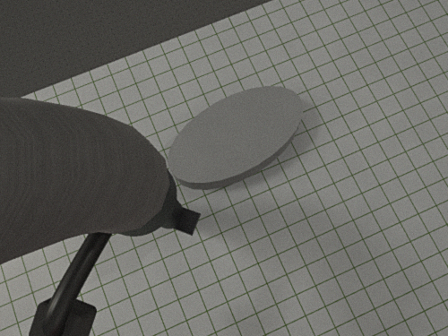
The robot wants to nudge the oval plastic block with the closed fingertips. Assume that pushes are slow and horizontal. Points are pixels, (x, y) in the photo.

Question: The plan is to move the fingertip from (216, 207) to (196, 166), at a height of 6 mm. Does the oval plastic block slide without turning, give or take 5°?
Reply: No
